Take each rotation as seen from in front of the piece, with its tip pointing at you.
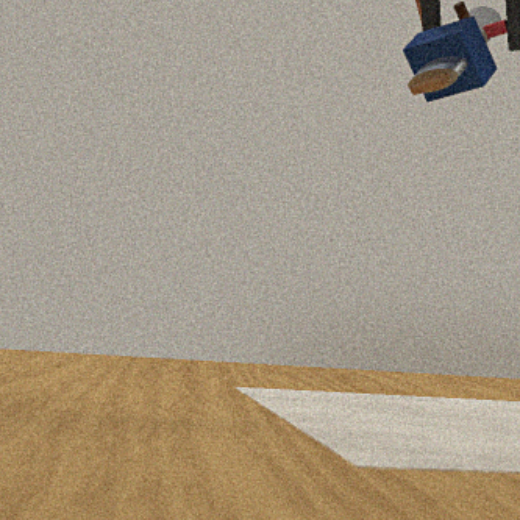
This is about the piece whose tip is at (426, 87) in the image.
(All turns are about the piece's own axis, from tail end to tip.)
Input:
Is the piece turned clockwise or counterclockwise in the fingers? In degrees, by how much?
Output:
17° counterclockwise

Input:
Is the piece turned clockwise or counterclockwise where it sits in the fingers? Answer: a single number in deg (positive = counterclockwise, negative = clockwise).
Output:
+17
